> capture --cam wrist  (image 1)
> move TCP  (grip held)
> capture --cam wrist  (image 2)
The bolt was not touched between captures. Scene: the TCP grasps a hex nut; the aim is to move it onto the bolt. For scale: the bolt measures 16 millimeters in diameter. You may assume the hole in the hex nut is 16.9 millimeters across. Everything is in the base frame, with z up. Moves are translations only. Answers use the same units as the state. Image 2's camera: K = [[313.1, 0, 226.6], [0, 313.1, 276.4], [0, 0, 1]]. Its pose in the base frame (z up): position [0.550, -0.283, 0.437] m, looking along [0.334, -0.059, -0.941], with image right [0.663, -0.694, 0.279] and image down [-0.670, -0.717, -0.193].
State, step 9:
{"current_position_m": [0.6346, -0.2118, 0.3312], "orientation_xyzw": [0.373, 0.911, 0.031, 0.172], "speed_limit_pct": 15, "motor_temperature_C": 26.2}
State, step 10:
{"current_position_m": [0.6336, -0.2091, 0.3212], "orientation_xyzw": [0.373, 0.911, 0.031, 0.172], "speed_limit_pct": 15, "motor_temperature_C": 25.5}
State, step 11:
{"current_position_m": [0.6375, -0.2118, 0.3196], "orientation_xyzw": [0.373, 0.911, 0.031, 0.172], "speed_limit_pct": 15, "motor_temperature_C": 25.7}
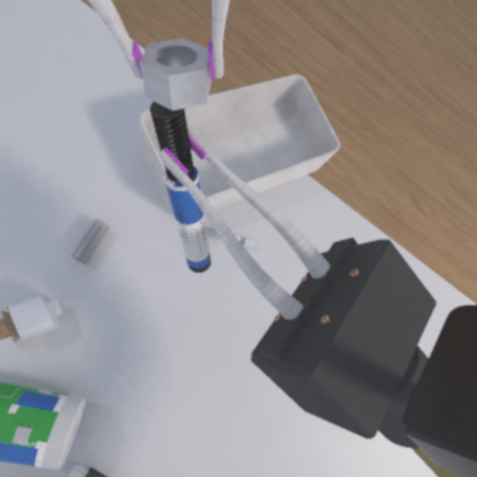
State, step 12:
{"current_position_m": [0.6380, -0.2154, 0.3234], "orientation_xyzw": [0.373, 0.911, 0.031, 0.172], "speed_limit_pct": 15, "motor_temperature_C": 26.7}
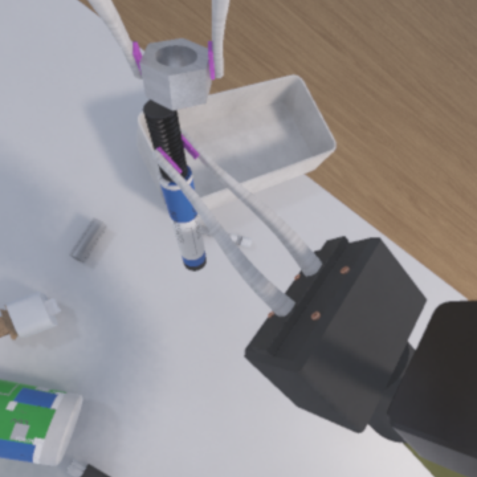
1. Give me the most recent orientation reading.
[0.373, 0.911, 0.031, 0.172]

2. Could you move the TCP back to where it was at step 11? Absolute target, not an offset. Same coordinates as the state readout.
[0.6375, -0.2118, 0.3196]
